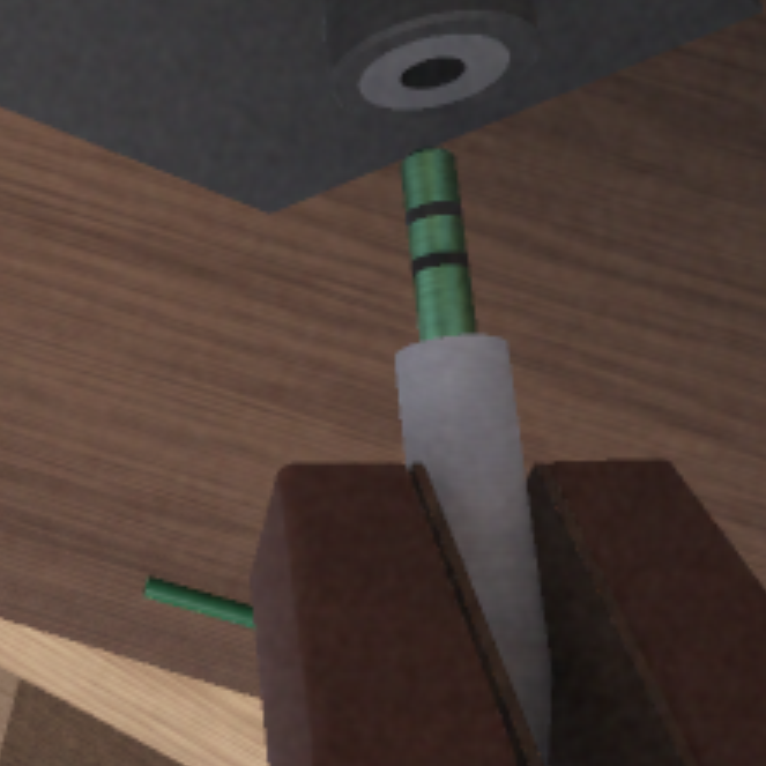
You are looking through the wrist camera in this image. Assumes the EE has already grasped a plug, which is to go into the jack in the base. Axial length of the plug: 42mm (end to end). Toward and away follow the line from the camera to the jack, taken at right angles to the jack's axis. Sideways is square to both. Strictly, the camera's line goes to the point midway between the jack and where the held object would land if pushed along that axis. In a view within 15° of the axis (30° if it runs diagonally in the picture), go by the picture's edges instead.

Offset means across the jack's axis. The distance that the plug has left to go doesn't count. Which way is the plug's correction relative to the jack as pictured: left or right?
Right
